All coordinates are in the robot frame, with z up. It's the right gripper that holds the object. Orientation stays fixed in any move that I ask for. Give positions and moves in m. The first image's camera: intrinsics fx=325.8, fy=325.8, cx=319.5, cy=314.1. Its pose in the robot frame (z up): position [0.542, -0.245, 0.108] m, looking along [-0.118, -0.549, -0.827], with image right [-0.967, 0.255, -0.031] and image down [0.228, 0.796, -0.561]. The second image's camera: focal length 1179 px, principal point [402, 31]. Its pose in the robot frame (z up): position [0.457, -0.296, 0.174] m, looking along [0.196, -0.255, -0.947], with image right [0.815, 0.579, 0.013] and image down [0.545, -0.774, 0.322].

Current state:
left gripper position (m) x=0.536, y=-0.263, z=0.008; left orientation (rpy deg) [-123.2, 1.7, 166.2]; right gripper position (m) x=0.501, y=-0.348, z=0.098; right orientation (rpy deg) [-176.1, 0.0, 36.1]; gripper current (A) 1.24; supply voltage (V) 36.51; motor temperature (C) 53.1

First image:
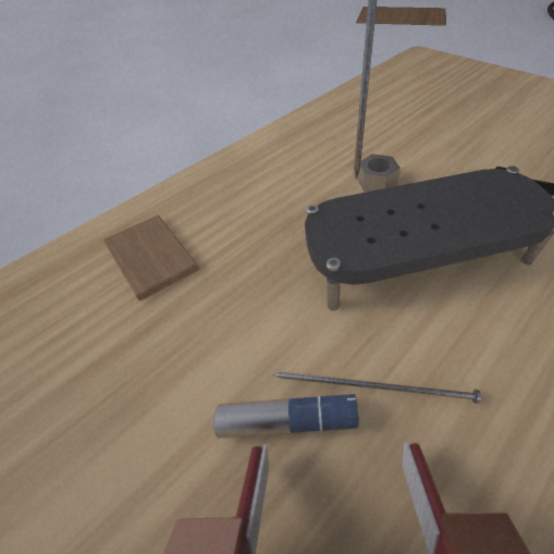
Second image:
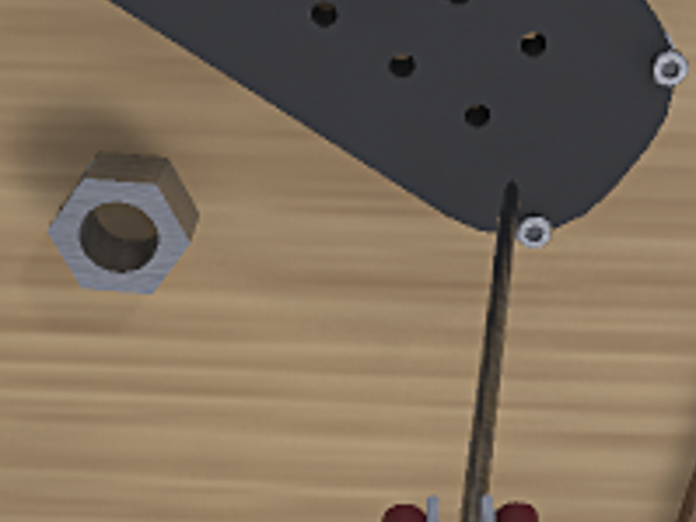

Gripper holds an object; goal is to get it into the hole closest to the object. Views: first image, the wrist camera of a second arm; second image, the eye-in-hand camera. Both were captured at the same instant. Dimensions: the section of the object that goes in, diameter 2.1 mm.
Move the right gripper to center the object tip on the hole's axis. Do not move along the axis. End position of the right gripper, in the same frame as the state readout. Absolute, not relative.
x=0.498, y=-0.349, z=0.098
